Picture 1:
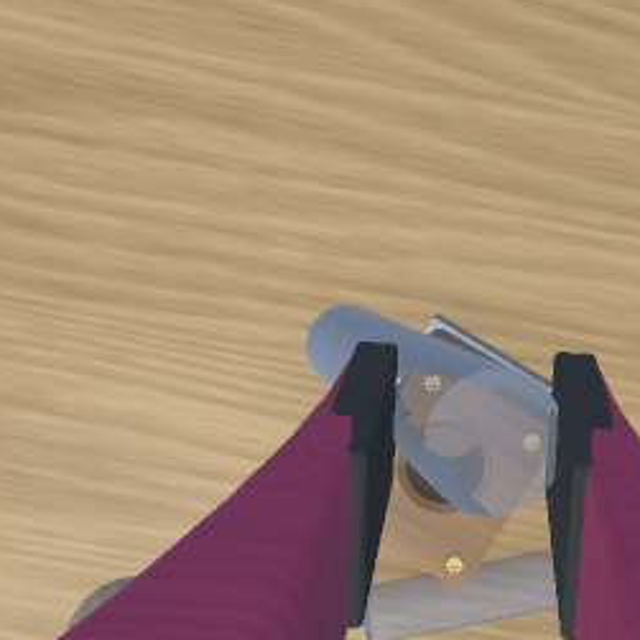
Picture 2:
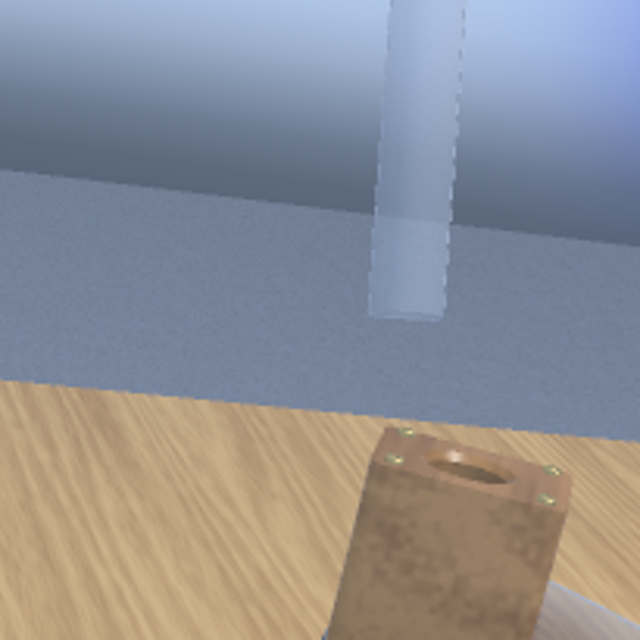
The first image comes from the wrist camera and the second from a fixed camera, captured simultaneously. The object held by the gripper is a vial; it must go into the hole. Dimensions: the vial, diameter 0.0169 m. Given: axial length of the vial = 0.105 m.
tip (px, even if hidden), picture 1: (345,344)
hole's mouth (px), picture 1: (444,467)
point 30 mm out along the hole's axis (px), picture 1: (439,503)
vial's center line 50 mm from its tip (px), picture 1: (394,376)
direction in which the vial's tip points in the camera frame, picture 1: [-0.27, -0.06, 0.96]
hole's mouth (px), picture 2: (468,466)
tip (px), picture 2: (405,317)
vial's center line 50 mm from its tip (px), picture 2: (421,93)
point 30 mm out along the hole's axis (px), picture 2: (499,348)
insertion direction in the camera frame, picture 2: [-0.25, 0.93, 0.26]
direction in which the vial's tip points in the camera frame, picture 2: [-0.07, 1.00, 0.04]
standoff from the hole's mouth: 38.3 mm
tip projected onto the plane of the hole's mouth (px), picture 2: (365,478)
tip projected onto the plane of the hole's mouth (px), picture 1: (366,320)
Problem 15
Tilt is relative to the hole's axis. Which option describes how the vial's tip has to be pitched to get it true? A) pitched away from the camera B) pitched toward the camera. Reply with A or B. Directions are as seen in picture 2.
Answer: A
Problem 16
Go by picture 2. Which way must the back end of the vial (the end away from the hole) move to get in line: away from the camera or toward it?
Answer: Toward it
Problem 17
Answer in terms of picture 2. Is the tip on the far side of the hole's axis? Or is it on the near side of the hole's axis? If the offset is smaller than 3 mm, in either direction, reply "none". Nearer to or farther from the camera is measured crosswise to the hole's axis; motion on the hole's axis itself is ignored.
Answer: near side
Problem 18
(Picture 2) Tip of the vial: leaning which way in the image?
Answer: Right
